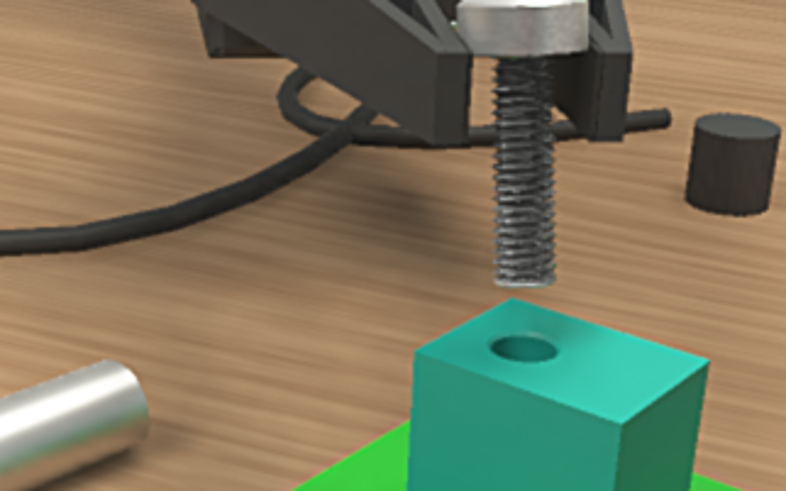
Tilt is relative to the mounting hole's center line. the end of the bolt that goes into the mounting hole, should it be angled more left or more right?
left

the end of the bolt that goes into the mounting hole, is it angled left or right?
right

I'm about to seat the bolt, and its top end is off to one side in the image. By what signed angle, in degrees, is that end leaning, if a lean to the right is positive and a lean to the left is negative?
-5°

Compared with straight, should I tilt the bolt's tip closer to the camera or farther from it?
Farther from the camera.

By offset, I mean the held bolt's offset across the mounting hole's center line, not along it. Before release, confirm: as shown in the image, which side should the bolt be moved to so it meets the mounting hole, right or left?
Right
